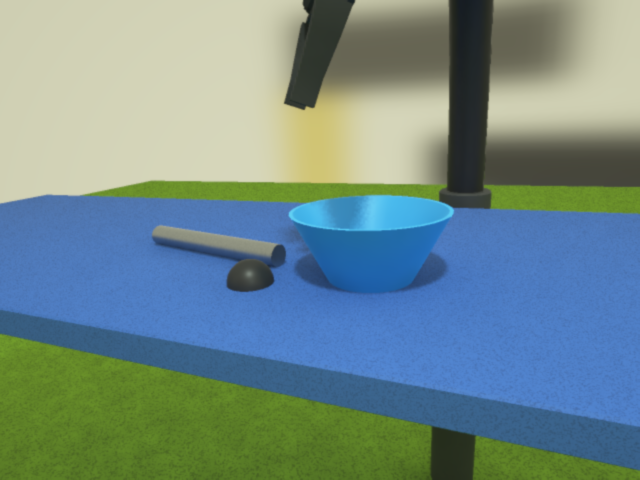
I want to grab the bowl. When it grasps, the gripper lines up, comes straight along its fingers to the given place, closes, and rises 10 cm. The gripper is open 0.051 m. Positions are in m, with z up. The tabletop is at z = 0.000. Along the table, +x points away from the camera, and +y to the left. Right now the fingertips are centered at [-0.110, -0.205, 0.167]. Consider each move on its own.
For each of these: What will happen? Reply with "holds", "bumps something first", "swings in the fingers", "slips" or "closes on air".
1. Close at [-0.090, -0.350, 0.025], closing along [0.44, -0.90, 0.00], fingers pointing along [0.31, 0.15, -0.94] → bumps something first
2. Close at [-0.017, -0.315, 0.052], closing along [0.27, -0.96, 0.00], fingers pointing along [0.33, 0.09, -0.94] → swings in the fingers
